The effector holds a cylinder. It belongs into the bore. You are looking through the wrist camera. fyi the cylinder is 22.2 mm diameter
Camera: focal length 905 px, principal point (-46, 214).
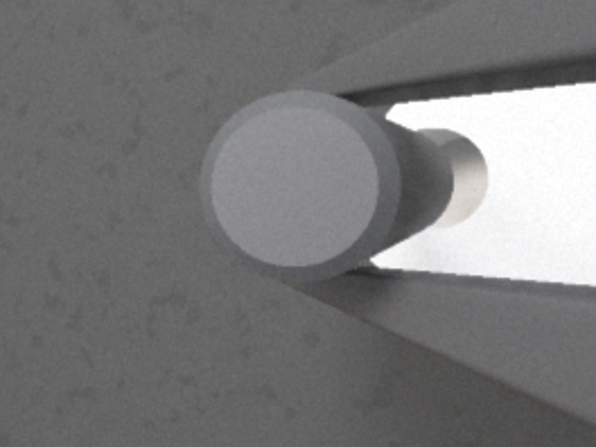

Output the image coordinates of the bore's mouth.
(430, 178)
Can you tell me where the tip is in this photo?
(392, 183)
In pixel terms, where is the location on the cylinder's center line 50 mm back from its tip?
(352, 184)
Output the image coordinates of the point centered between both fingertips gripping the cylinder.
(310, 185)
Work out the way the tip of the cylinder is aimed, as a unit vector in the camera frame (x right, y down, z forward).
[0.53, -0.03, 0.85]
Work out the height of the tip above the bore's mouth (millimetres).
26.1 mm
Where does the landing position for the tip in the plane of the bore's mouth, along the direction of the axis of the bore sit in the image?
(430, 187)
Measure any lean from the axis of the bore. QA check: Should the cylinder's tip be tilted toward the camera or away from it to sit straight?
The tip should be tilted 11.2° toward the camera.
